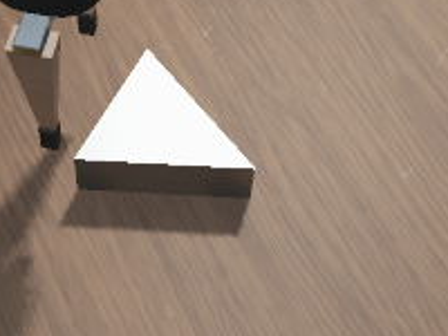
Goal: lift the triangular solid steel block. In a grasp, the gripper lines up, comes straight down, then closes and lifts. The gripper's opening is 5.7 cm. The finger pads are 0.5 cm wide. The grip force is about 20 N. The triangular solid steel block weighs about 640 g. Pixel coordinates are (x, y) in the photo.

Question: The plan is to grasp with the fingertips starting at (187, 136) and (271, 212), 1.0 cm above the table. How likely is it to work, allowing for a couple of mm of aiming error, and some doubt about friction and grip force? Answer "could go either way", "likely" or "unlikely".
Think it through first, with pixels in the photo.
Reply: Way in: a finger hits the triangular solid steel block at (192, 110).
Answer: unlikely
